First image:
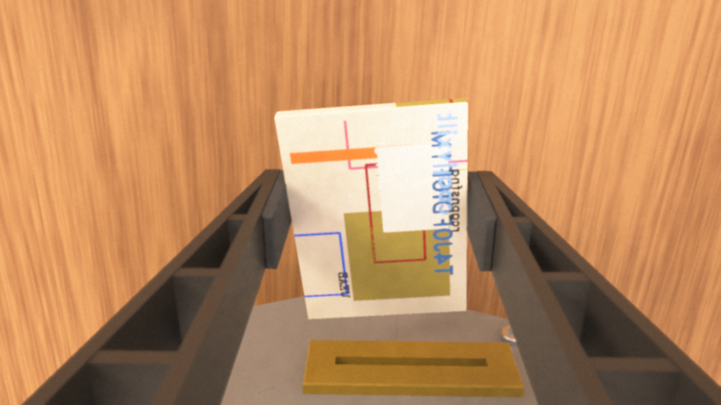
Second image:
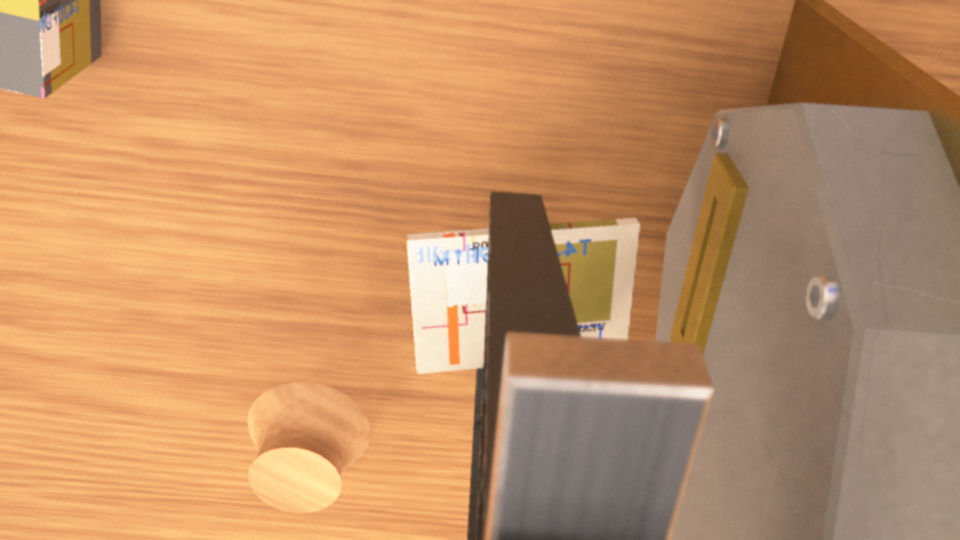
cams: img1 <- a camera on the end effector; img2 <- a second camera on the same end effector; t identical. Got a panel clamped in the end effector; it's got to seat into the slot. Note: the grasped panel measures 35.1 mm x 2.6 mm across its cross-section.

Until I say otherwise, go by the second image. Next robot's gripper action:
Tilt the panel's rear end 8° up in the image and 4° farther from the camera, pivoting on its leading end. Shift the panel 5.1 mm up in the image and 3.0 mm closer to the camera. Then slide it straight in.
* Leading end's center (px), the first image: (386, 311)
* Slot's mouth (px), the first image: (411, 361)
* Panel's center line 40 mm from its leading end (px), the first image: (373, 150)
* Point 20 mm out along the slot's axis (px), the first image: (414, 287)
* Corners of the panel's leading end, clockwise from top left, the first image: (309, 311), (464, 303), (466, 311), (308, 319)
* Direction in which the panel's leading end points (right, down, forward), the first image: [0.08, 0.86, 0.50]
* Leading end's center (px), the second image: (631, 289)
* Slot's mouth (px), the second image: (697, 270)
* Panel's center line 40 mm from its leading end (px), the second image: (452, 304)
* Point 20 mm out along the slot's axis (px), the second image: (607, 264)
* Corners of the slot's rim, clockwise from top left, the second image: (714, 195), (717, 202), (683, 338), (680, 331)
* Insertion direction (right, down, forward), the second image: [1.00, 0.06, 0.03]
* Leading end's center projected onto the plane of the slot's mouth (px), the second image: (692, 293)
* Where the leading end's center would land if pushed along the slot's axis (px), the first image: (385, 361)
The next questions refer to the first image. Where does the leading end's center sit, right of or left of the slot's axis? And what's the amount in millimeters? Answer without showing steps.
Left, 5.9 mm
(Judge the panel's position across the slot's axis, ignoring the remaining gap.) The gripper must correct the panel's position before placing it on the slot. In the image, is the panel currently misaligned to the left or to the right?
To the left
